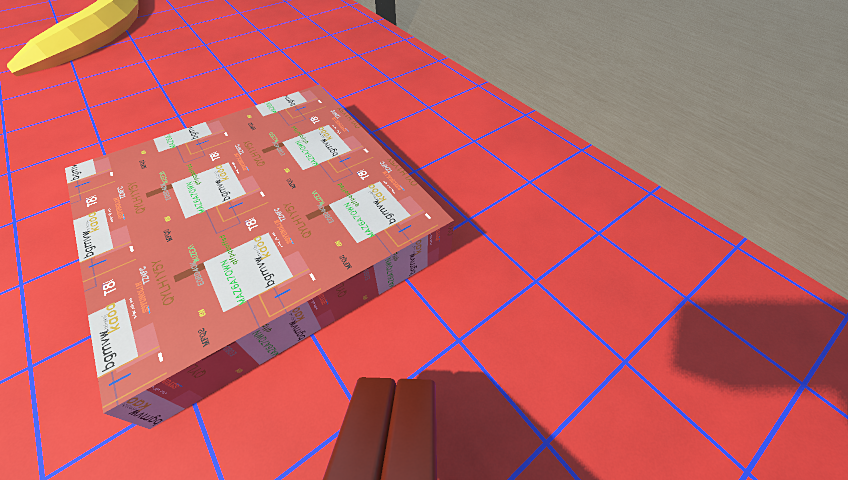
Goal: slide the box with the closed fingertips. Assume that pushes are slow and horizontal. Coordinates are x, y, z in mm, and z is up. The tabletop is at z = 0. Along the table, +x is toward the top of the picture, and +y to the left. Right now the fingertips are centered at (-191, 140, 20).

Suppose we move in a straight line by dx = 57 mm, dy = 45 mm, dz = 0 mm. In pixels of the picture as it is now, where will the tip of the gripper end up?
(298, 264)

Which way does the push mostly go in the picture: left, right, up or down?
up

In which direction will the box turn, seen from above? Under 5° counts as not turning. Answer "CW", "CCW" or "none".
none

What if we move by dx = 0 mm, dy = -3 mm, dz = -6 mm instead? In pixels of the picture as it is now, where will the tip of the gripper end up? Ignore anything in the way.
(405, 406)
